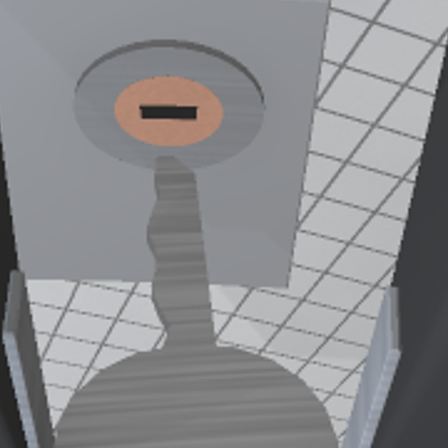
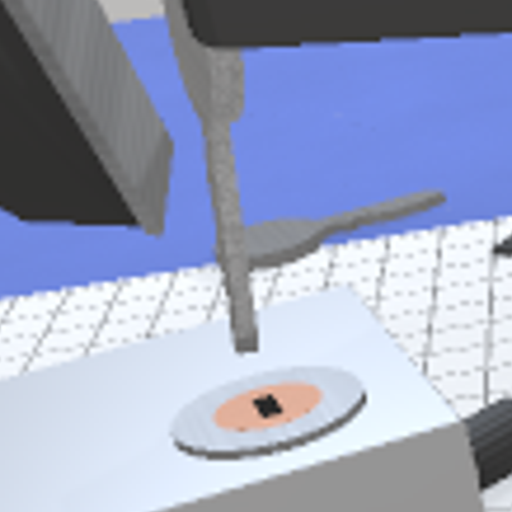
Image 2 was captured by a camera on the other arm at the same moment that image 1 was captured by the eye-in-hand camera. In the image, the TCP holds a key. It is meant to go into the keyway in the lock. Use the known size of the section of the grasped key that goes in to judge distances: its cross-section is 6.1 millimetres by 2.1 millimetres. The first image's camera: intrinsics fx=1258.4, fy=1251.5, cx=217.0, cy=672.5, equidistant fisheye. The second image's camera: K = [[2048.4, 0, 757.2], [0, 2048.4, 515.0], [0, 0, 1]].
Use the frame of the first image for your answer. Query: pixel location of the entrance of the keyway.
(168, 112)
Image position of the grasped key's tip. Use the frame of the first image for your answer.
(164, 162)
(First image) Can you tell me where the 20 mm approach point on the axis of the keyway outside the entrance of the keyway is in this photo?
(158, 253)
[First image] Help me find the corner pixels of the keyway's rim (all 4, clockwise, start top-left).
(139, 104), (197, 106), (196, 120), (140, 118)
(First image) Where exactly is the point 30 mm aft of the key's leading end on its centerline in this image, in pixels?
(187, 381)
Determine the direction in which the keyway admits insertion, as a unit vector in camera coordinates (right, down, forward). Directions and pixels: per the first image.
[0.03, -0.96, 0.28]
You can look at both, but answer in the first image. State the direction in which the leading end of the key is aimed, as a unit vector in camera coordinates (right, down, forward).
[-0.10, -0.92, 0.37]
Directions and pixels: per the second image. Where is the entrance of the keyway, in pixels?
(267, 406)
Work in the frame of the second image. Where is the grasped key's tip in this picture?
(245, 349)
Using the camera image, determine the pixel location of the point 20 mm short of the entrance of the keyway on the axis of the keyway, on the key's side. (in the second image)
(221, 235)
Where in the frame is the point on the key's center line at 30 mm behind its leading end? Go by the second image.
(208, 82)
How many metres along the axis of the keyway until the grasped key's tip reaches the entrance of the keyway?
0.0071 m
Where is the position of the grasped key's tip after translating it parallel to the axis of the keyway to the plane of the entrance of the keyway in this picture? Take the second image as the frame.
(261, 408)
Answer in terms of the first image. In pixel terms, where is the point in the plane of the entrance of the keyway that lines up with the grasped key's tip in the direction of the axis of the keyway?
(168, 115)
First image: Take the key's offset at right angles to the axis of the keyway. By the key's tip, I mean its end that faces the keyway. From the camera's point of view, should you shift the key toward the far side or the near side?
The near side
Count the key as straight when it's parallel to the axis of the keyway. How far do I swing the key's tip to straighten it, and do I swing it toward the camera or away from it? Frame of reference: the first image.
6°, toward the camera
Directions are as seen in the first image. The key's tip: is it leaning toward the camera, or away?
away
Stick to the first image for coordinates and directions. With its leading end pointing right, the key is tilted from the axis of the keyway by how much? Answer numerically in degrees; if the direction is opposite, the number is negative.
-7
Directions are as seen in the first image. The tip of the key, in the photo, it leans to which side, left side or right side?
left
